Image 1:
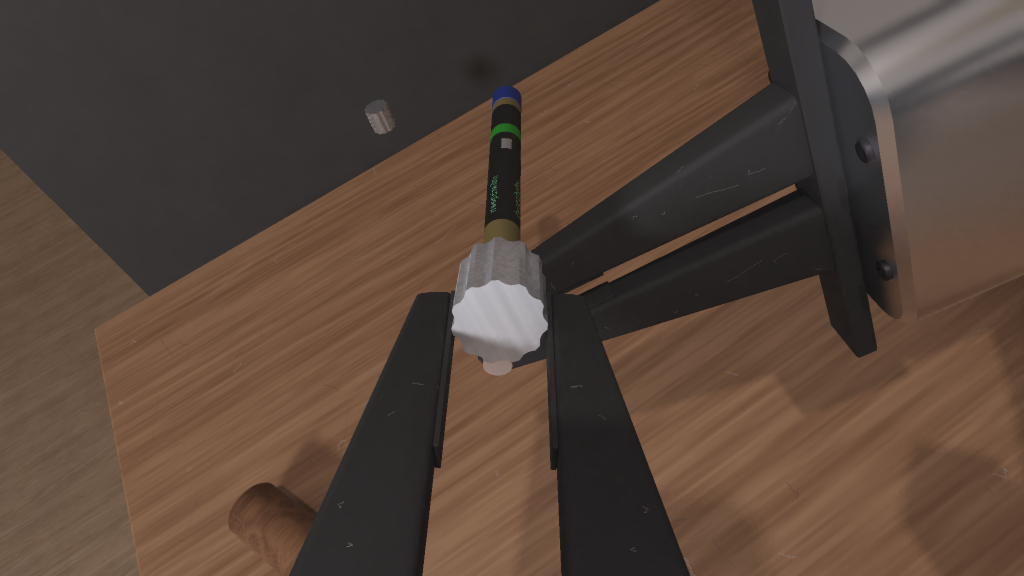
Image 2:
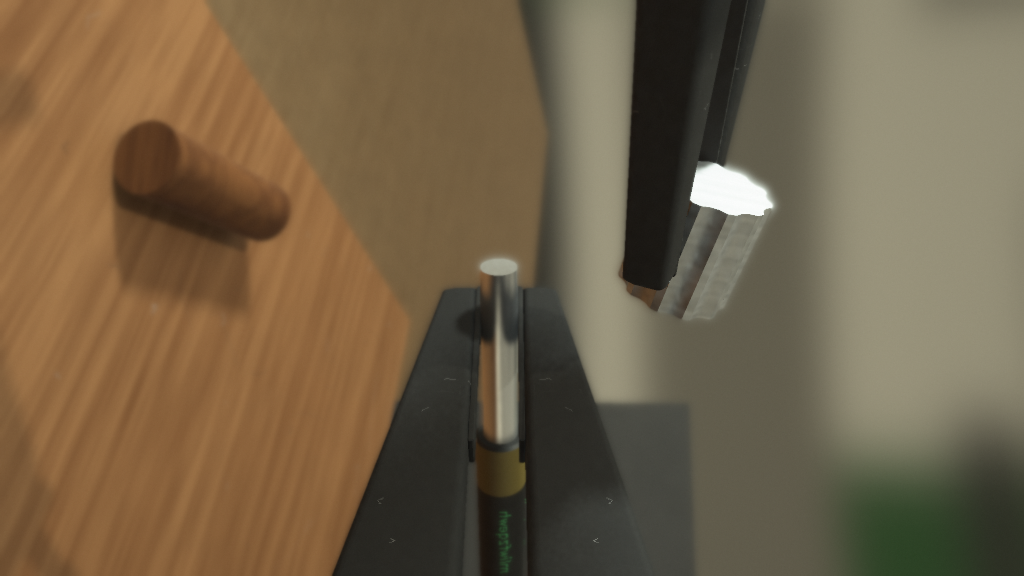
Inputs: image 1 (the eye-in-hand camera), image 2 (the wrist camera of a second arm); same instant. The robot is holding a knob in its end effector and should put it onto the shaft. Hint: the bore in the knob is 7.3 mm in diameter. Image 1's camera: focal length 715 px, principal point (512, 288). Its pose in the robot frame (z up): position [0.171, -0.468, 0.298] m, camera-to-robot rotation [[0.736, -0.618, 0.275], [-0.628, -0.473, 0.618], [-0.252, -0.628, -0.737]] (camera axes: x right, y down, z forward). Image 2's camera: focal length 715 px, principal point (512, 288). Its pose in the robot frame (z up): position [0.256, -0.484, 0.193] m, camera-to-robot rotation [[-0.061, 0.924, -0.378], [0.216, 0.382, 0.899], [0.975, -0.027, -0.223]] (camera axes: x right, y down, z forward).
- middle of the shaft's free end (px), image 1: (497, 365)
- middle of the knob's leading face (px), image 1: (501, 276)
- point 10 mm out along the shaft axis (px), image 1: (496, 398)
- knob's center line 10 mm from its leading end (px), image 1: (500, 300)
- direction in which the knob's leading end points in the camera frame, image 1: [0.01, -0.47, 0.88]
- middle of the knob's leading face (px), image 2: (671, 286)
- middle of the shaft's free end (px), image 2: (498, 266)
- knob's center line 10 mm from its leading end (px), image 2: (693, 233)
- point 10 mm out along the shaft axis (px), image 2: (498, 215)
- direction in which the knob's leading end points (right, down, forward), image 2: [-0.21, 0.80, 0.55]
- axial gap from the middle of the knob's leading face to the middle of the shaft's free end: 3.8 mm
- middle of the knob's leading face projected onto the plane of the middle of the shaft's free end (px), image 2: (668, 307)
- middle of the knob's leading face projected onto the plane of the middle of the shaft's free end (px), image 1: (502, 264)
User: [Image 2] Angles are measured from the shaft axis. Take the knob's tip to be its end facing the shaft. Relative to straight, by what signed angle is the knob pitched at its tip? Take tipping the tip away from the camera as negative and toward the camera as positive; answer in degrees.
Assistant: -4°
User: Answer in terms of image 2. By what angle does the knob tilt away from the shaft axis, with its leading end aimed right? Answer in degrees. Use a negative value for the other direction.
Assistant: -13
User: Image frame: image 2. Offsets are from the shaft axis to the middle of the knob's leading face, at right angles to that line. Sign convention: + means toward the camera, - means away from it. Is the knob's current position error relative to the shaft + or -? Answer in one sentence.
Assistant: The error is +.
